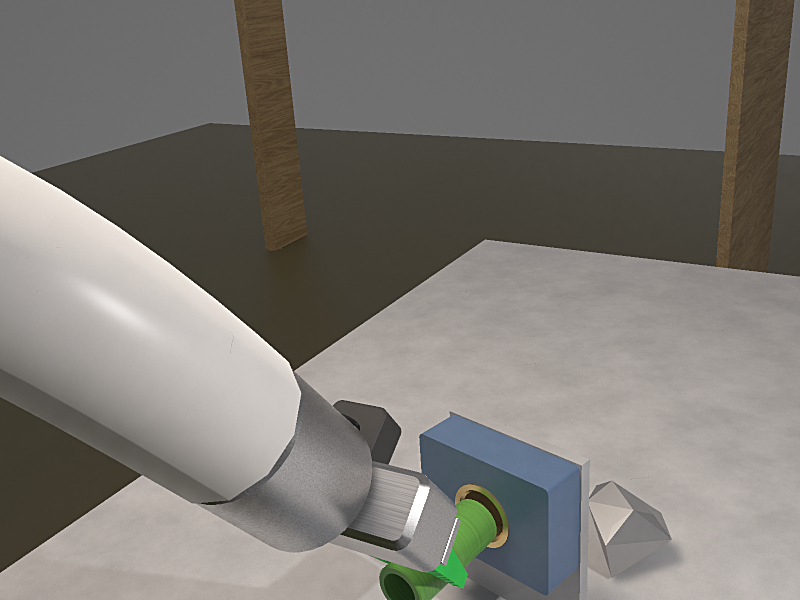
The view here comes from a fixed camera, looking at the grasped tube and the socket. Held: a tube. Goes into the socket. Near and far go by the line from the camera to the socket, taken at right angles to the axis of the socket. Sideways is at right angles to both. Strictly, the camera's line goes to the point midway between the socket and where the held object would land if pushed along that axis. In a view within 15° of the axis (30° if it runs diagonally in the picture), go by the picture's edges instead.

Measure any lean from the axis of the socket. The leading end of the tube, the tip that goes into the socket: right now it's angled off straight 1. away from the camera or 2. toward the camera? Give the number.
1
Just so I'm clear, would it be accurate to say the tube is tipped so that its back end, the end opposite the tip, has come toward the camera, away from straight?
Yes
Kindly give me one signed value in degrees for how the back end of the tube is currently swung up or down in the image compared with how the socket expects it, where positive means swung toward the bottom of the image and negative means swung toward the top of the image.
+5°
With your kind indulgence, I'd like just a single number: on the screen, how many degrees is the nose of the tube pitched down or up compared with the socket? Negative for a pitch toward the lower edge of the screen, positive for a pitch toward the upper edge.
+5°
